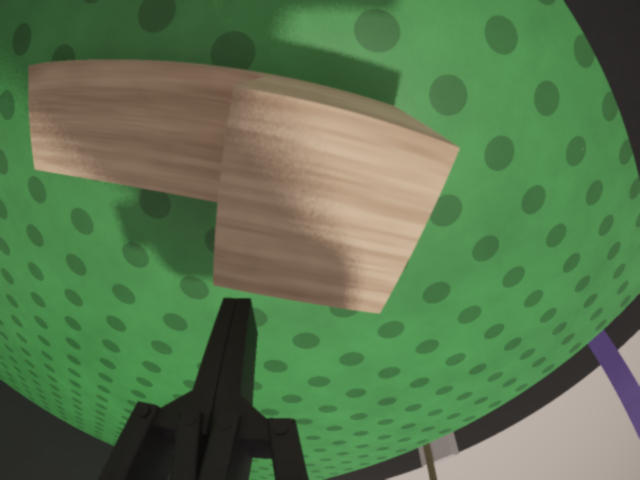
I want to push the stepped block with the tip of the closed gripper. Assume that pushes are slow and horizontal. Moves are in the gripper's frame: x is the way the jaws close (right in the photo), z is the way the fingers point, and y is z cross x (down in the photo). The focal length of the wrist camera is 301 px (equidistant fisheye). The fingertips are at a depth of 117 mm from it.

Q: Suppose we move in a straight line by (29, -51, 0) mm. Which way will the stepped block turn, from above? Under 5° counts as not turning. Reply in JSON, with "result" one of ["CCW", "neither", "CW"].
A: {"result": "CCW"}

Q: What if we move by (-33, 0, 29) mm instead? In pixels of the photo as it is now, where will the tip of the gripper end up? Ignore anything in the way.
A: (189, 270)

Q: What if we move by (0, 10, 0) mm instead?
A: (245, 332)

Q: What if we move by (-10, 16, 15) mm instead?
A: (231, 316)
